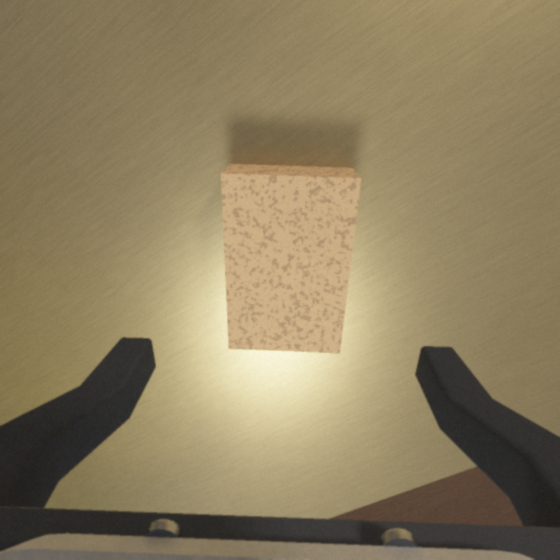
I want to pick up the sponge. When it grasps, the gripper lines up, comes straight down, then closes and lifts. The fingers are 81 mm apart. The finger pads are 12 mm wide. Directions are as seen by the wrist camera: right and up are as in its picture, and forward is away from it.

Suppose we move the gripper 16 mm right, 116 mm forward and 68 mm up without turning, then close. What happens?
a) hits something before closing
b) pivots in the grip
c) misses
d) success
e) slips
a
